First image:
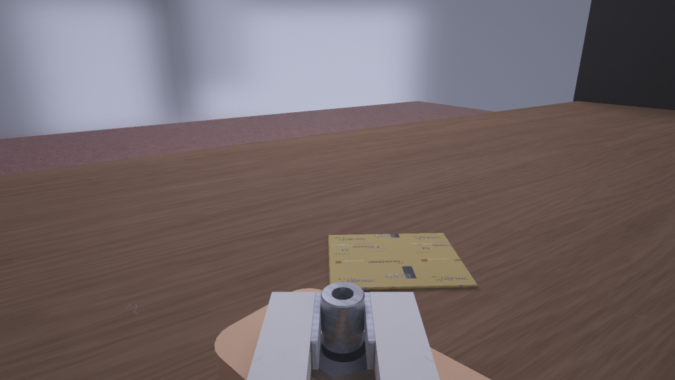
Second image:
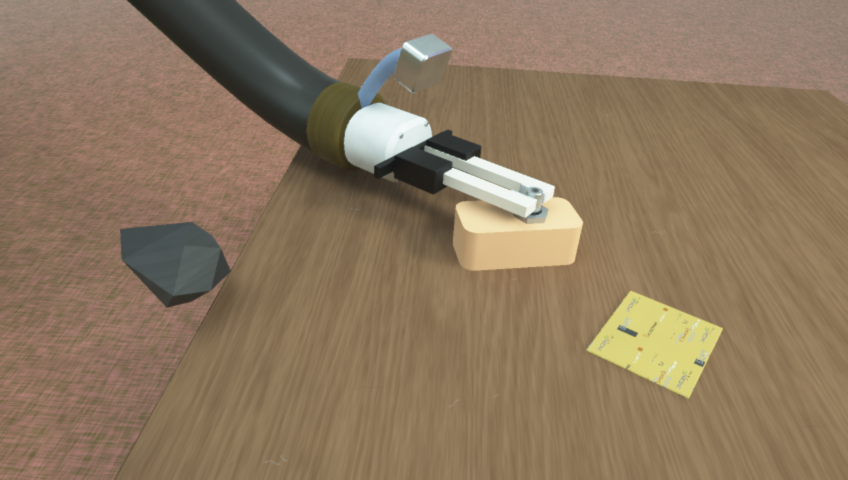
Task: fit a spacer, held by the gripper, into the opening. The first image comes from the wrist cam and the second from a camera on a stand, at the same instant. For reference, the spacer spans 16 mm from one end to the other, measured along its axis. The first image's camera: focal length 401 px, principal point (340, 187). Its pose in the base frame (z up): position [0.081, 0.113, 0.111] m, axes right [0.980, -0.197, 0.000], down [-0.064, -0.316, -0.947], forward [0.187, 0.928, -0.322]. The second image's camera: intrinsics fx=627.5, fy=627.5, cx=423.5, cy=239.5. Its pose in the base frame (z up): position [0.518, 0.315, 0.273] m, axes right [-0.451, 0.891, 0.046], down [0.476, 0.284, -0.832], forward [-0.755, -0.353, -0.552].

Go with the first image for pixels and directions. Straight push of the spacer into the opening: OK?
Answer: Yes. It's lined up and straight, so push it straight in.
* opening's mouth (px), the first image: (343, 342)
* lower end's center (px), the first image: (342, 338)
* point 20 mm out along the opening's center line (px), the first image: (343, 285)
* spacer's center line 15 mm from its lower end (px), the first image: (342, 295)
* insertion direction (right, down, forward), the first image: [0.00, 0.95, 0.32]
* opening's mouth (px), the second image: (531, 209)
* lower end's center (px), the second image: (532, 208)
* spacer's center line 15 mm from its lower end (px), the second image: (534, 191)
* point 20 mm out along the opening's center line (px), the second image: (535, 187)
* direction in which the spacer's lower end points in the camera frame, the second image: [-0.04, 0.83, 0.55]
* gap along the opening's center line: 1.5 mm
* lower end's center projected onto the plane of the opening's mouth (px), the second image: (531, 209)
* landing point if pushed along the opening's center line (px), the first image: (342, 342)
